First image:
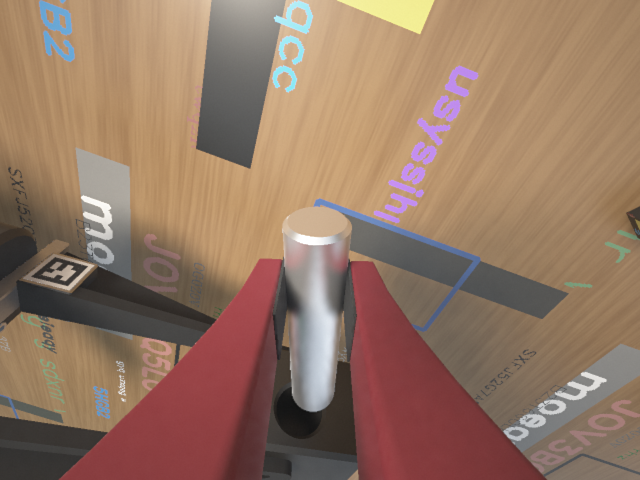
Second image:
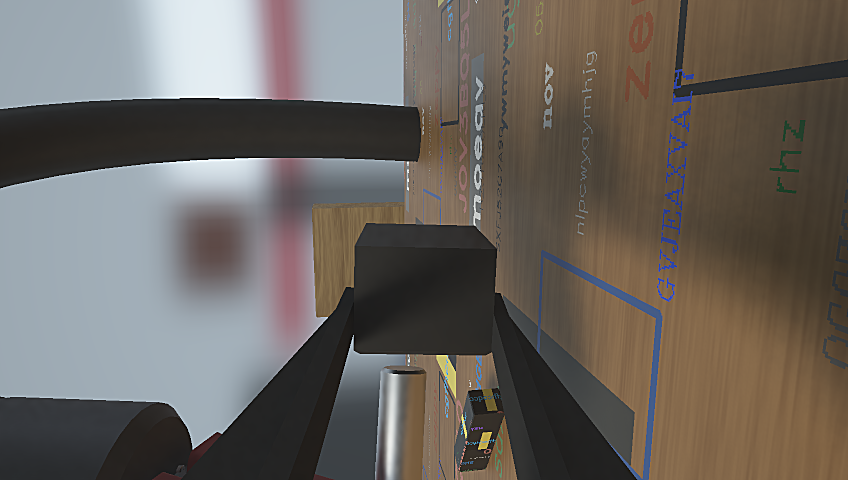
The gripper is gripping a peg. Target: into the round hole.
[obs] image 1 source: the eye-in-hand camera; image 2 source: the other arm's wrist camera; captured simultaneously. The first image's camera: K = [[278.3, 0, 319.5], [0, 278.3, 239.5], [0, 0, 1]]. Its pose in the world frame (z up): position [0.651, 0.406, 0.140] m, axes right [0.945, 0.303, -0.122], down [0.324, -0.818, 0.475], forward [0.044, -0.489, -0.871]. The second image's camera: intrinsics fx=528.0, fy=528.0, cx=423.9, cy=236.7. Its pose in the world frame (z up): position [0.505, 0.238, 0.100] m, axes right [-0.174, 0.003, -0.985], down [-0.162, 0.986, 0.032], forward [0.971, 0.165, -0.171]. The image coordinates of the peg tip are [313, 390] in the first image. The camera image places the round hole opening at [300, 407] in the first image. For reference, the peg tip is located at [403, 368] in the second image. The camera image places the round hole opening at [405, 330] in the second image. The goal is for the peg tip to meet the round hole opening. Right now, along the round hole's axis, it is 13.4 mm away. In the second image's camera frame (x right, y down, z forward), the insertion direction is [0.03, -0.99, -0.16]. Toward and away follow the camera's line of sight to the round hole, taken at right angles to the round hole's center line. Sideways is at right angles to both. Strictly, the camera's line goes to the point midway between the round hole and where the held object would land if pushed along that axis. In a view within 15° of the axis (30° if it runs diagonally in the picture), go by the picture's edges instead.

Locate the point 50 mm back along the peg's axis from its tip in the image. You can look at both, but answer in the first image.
[315, 291]

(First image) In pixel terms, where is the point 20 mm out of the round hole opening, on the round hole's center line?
[315, 379]

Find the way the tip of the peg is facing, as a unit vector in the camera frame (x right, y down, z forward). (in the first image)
[-0.03, 0.82, 0.57]

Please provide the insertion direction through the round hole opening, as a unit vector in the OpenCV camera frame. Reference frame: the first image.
[-0.30, 0.80, 0.52]

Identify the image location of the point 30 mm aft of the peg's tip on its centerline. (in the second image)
[399, 461]

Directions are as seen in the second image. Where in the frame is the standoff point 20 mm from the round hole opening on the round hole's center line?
[403, 388]

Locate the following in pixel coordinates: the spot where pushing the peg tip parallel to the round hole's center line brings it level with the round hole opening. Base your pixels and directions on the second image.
[404, 329]

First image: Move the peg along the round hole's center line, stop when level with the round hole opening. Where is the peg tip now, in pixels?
[303, 408]

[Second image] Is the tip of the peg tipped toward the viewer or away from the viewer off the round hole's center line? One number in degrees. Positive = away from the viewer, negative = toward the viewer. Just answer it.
+15.9

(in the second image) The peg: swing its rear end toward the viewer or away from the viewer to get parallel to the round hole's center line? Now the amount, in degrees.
Away, 15.9 degrees

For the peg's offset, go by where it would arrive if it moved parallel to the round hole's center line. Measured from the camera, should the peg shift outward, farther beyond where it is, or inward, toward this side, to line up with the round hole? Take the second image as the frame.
Inward

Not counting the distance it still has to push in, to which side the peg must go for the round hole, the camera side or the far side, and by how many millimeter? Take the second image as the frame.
To the camera side, 1.1 mm.

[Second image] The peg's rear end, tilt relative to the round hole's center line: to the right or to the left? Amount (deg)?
Left, 1.4 degrees
